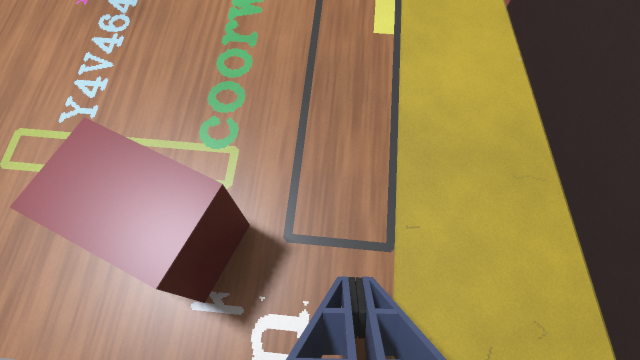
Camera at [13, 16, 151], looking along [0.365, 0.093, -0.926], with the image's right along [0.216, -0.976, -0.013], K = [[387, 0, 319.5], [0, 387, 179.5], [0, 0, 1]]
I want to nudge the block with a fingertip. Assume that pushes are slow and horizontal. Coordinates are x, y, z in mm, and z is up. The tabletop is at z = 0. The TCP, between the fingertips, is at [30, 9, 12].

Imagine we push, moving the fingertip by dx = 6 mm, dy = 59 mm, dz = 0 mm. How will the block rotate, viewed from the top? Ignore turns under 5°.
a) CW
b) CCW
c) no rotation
c

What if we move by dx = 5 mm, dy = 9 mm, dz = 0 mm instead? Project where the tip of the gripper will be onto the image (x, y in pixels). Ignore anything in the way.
[332, 270]

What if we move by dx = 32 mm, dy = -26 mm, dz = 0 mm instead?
[439, 218]

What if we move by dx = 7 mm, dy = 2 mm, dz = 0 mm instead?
[353, 269]
